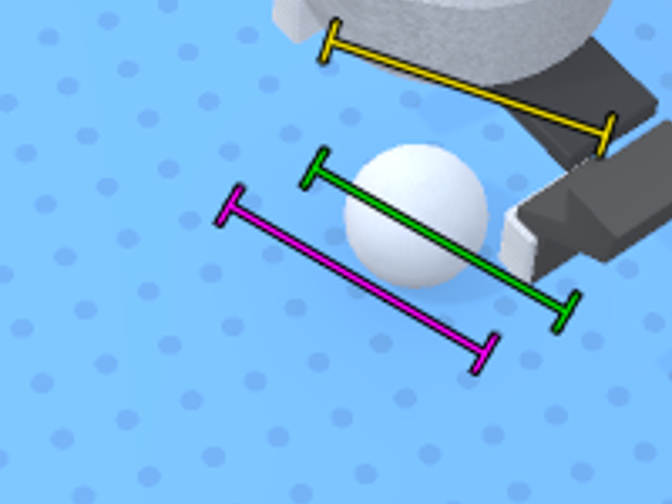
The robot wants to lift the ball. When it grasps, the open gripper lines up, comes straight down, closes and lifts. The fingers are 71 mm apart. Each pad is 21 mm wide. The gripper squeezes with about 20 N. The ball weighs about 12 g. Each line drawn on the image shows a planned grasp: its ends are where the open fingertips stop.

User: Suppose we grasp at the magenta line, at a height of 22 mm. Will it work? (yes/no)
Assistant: no
